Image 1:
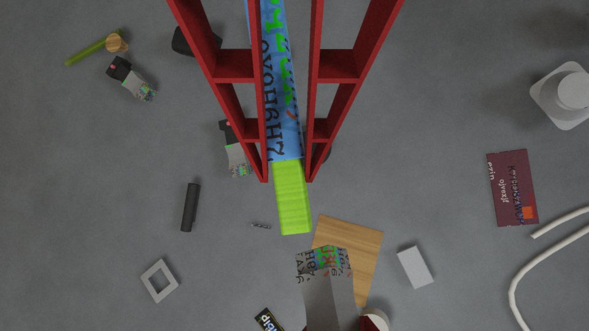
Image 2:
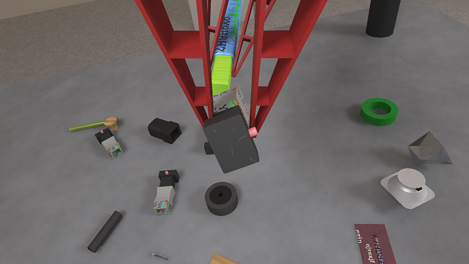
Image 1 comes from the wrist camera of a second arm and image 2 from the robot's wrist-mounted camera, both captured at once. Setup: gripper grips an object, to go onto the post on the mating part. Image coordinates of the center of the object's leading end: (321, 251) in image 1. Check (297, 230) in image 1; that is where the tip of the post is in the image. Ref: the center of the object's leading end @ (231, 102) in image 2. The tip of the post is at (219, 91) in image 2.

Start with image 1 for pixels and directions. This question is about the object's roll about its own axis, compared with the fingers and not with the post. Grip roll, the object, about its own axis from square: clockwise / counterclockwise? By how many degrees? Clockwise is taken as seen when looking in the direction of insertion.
counterclockwise, 22°
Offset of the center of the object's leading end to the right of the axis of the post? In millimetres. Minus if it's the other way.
+9.3
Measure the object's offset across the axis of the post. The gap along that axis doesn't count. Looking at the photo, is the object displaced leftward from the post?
No
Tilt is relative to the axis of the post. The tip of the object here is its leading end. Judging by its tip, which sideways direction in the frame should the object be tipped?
Right
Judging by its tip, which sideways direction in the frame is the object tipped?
Left
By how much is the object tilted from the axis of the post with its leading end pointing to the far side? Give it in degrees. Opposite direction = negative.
+27
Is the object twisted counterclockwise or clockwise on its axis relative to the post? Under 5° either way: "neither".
counterclockwise
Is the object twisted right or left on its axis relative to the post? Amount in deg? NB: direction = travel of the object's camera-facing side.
left, 23°
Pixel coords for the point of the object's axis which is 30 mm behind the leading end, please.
(334, 322)
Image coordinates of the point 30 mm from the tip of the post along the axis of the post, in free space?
(306, 295)
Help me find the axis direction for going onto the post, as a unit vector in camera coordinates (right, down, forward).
[-0.14, -0.99, -0.04]
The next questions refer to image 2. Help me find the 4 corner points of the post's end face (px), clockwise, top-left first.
(209, 83), (228, 84), (228, 98), (210, 97)
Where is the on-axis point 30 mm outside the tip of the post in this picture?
(213, 123)
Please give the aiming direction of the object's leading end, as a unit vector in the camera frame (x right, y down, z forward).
[-0.01, -0.40, 0.92]
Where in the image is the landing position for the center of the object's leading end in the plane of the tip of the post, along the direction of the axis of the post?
(232, 91)
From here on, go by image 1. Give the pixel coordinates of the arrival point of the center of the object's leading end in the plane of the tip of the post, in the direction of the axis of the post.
(317, 228)
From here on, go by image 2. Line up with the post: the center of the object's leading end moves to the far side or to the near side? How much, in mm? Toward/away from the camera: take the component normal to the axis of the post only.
far side, 1.3 mm
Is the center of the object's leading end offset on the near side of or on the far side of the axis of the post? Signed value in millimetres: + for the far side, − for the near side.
-1.3
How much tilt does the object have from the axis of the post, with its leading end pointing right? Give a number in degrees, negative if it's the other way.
-2
